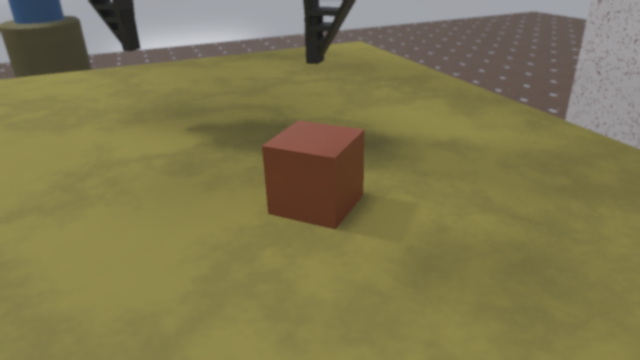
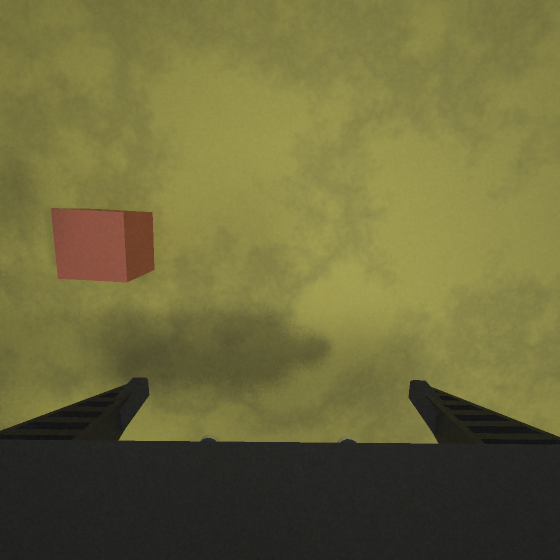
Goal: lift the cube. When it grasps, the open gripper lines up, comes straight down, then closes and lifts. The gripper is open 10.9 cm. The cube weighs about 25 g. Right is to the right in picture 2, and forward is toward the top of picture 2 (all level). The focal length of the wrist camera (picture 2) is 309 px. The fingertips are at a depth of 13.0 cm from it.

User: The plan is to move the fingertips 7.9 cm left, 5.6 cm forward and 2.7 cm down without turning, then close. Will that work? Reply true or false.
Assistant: true

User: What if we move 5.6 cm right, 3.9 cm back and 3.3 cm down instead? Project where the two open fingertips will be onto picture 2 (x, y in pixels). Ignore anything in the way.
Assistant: (282, 417) and (481, 419)

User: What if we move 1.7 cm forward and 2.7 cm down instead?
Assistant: (168, 324) and (389, 326)

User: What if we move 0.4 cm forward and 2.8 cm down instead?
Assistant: (171, 348) and (387, 350)
